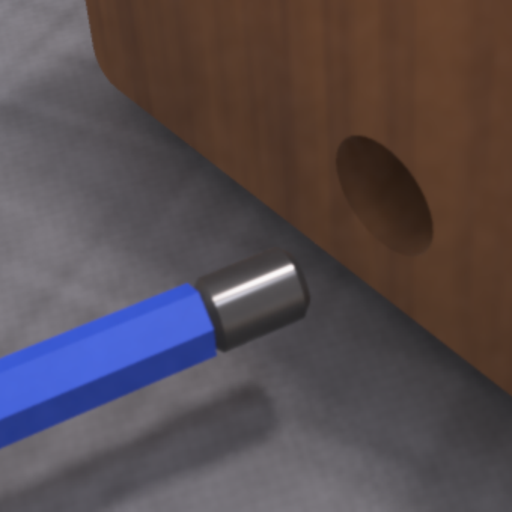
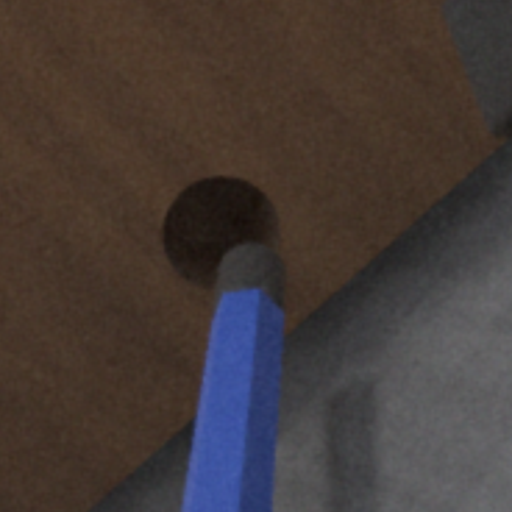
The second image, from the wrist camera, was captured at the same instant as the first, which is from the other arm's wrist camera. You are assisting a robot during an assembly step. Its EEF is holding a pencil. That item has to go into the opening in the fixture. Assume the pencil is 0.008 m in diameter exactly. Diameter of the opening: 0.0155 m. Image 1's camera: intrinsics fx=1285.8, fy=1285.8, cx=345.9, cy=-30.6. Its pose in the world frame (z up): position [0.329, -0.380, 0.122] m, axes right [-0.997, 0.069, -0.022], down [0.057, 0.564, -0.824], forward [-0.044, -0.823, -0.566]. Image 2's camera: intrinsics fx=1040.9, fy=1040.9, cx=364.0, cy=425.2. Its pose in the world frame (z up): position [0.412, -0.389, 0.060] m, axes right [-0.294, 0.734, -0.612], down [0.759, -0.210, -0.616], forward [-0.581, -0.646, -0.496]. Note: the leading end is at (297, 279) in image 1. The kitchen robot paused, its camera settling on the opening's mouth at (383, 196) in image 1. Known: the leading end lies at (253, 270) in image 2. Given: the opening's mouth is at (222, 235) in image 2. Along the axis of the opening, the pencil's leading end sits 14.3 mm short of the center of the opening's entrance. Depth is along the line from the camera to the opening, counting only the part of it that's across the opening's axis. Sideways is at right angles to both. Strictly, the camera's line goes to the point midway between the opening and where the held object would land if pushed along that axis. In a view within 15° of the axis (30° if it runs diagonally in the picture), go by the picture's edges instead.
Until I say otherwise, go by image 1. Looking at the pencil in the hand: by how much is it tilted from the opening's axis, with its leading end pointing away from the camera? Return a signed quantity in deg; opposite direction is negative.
-9
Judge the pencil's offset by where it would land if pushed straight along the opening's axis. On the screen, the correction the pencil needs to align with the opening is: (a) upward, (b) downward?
(a) upward
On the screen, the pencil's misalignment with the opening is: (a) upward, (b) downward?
(b) downward
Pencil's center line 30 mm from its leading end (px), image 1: (21, 394)
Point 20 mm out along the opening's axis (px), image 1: (246, 293)
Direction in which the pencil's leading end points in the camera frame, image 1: [0.88, -0.28, 0.38]
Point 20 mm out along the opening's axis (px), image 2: (244, 286)
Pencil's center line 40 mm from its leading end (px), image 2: (229, 490)
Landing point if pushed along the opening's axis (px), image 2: (236, 234)
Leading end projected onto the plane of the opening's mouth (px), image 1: (391, 210)
